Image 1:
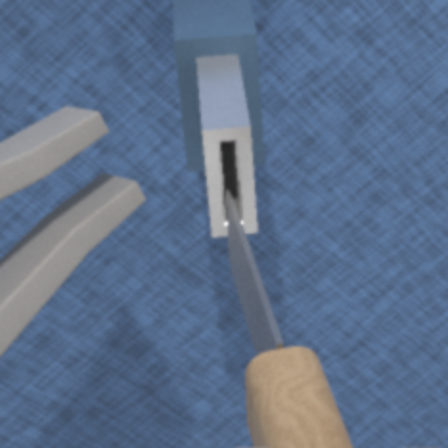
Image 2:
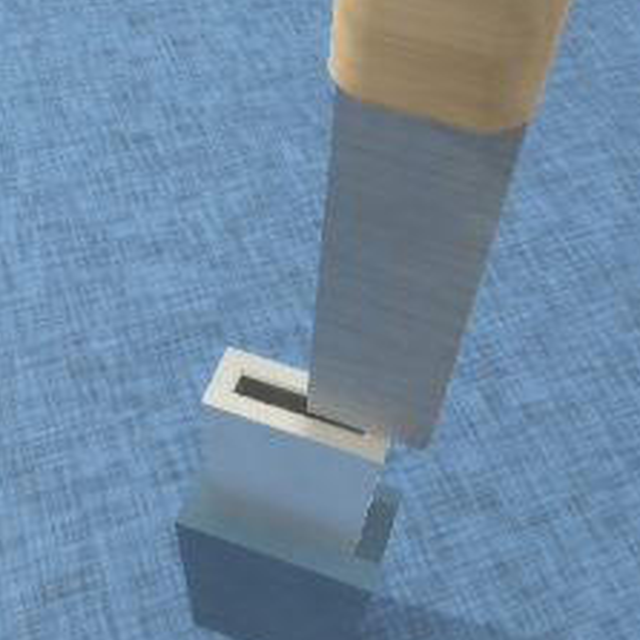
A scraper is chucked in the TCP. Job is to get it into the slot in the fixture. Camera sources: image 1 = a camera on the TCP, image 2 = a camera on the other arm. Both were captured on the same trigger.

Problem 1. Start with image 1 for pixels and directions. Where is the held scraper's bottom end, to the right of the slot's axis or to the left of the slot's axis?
left
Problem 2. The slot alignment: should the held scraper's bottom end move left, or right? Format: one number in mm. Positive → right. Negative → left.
1.7
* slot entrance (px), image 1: [230, 183]
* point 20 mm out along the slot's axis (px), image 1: [236, 227]
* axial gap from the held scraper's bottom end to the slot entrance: 0.7 mm
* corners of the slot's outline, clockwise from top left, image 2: [241, 372], [371, 415], [365, 433], [233, 390]
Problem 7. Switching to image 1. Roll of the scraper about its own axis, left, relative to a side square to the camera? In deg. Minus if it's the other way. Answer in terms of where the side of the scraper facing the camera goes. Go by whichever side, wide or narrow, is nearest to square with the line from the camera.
-13
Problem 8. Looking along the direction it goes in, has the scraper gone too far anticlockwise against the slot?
No
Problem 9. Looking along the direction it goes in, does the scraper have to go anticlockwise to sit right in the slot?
Yes
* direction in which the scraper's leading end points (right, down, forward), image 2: [-0.05, 0.61, 0.79]
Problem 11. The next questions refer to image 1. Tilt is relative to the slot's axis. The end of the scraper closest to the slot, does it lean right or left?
It leans left.
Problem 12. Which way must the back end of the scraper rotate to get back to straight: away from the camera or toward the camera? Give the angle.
Away from the camera, 2°
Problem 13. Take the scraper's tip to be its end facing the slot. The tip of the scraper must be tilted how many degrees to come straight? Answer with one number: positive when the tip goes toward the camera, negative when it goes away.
+2°
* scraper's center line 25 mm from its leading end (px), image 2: [385, 330]
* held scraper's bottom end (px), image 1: [228, 223]
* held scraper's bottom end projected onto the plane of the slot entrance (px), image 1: [228, 222]
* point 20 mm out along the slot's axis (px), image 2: [309, 336]
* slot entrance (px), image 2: [302, 402]
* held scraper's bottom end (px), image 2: [366, 429]
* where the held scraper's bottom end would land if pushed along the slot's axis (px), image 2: [365, 431]
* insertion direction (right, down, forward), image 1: [-0.16, -0.46, 0.87]
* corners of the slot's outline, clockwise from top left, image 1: [220, 143], [235, 142], [241, 221], [226, 222]
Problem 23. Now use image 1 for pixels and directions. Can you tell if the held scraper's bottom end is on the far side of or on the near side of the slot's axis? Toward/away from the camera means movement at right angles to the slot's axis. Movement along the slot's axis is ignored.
far side
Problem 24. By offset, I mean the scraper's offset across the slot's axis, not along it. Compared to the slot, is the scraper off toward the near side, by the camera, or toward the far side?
Toward the far side, 11.5 mm.
